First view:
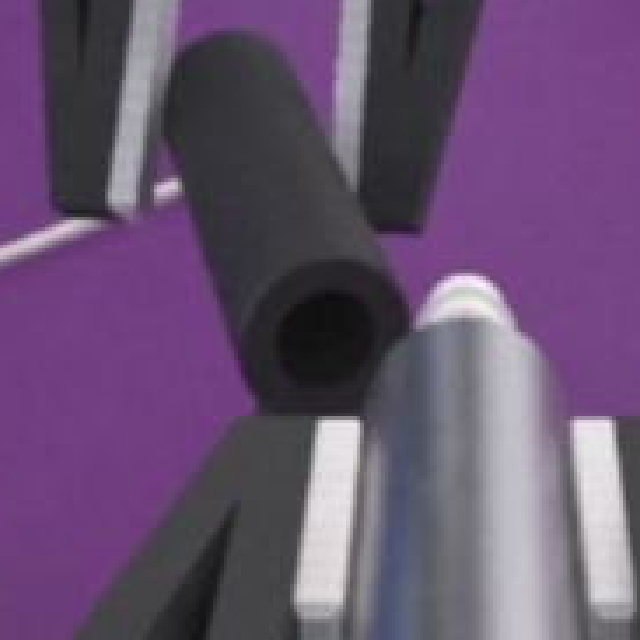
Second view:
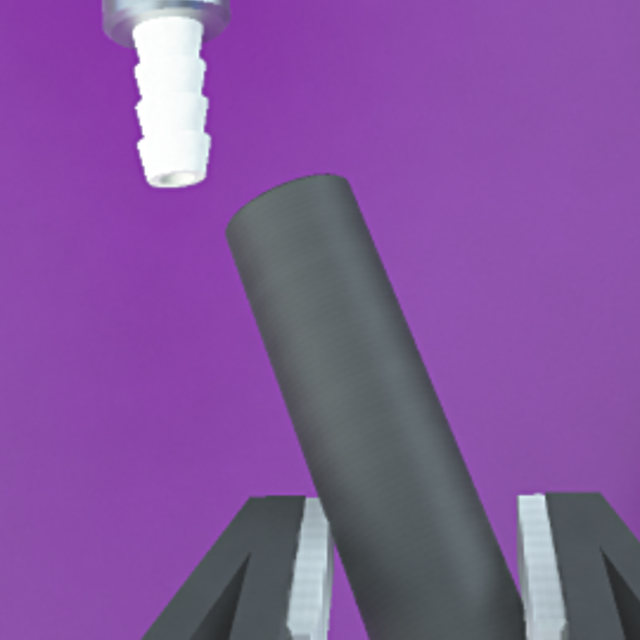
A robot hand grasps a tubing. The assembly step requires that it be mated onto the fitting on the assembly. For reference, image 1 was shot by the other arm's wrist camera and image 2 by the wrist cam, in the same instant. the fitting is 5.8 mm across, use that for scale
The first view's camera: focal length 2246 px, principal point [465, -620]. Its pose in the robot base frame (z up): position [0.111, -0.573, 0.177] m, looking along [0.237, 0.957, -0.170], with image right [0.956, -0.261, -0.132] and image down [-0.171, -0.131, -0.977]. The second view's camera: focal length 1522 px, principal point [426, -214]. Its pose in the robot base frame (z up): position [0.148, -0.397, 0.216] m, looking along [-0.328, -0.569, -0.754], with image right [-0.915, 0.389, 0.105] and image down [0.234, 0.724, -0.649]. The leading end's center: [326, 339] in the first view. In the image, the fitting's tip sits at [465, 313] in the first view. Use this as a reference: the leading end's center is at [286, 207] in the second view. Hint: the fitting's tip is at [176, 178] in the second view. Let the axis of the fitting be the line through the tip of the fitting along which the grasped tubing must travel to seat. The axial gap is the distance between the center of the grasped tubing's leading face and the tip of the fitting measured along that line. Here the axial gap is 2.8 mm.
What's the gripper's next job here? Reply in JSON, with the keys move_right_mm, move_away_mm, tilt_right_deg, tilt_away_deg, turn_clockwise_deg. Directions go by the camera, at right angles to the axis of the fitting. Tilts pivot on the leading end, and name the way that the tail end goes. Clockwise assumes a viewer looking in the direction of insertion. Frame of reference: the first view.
{"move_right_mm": 8.2, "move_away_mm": -3.3, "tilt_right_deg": 16, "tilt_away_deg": 4, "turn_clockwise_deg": 0}
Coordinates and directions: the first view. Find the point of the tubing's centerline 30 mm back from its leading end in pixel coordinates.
[242, 135]
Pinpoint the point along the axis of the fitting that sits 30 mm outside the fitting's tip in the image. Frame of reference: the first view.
[465, 143]
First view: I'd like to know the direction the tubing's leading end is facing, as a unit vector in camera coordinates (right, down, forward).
[0.26, 0.09, -0.96]
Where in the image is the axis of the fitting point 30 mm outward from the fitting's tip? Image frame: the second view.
[200, 594]
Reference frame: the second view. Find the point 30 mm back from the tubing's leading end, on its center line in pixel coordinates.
[432, 583]
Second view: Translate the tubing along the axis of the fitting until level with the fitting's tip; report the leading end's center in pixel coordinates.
[283, 173]
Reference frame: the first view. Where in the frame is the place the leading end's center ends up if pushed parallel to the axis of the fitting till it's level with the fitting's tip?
[323, 359]
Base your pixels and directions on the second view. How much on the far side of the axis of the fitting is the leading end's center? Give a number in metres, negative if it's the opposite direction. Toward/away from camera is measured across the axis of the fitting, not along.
0.0019
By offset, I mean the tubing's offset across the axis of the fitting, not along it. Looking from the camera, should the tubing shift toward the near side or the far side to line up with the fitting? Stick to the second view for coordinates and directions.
Near side
